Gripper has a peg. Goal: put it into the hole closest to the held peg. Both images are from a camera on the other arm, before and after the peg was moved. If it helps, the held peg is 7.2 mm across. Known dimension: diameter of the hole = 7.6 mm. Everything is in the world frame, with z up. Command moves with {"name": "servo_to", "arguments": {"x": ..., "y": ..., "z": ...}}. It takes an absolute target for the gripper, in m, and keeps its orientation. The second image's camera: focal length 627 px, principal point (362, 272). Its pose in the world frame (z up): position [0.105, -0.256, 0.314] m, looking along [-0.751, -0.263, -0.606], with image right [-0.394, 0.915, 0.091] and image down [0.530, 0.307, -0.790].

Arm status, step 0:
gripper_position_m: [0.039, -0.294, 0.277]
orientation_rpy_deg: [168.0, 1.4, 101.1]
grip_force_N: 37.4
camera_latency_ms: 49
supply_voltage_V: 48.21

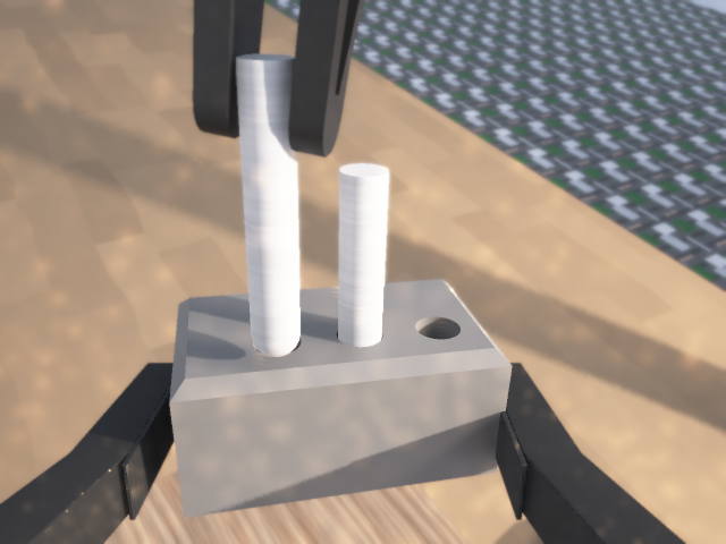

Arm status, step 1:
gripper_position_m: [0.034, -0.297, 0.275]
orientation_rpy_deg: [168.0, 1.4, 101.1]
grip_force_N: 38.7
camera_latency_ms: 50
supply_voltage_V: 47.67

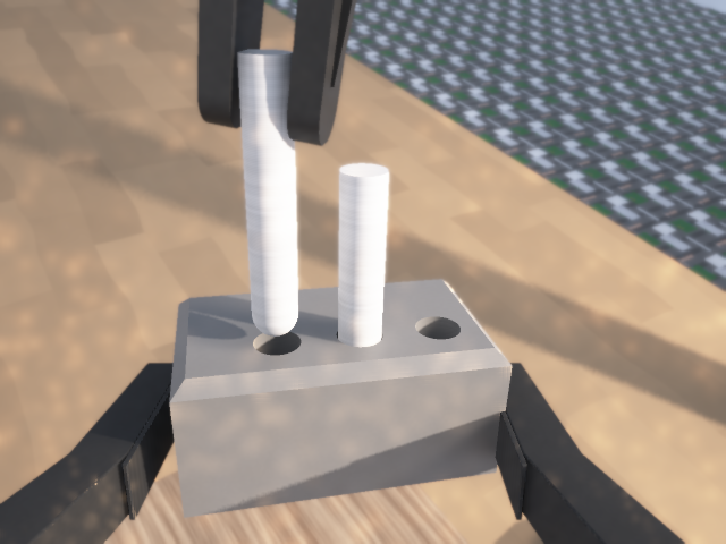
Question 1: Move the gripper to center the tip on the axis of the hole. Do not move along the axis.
{"name": "servo_to", "arguments": {"x": 0.034, "y": -0.297, "z": 0.275}}
